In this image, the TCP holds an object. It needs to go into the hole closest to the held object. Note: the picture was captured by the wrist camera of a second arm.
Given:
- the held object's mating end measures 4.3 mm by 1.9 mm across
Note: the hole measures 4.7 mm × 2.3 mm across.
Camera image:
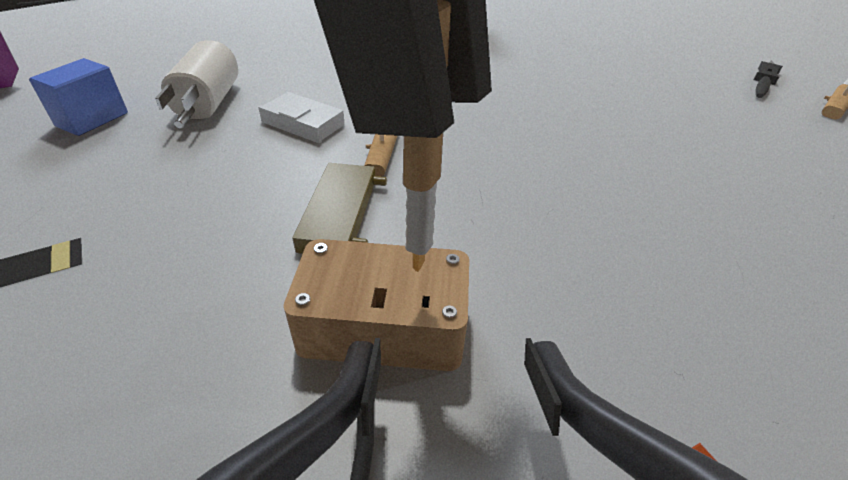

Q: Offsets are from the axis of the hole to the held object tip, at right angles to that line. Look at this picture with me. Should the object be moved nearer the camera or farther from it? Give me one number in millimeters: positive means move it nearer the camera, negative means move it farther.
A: +3 mm
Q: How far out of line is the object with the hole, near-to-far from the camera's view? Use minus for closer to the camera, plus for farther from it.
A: +3 mm
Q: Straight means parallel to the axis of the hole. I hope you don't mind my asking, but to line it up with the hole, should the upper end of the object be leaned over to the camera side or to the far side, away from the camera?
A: Camera side
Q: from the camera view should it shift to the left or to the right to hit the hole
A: to the right
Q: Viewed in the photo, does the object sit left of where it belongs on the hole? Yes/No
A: Yes
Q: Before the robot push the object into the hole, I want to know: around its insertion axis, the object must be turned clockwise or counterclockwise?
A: Counterclockwise
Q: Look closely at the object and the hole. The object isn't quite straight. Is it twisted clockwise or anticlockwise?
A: clockwise
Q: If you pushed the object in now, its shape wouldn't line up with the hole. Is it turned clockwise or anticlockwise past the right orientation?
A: It's turned clockwise past it.
